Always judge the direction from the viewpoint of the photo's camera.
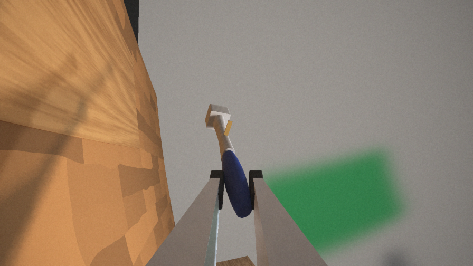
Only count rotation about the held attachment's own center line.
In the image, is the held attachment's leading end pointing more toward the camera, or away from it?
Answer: Away
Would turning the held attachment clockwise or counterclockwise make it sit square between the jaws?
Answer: Counterclockwise
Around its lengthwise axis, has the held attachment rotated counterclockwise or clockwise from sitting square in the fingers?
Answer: Clockwise
